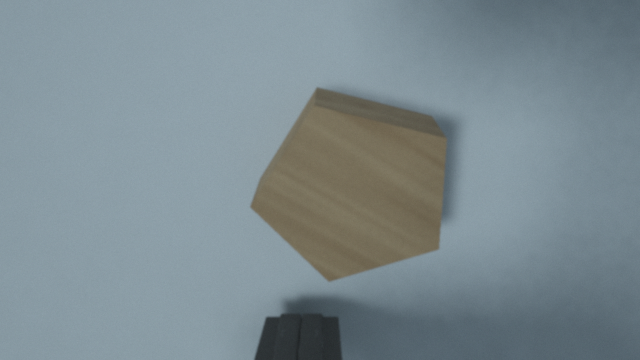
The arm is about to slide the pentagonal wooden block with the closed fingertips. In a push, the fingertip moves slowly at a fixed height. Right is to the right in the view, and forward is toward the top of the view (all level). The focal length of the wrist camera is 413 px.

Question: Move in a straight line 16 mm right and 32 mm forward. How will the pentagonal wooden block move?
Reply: It slides, and turns counterclockwise by about 15° (seen from above).
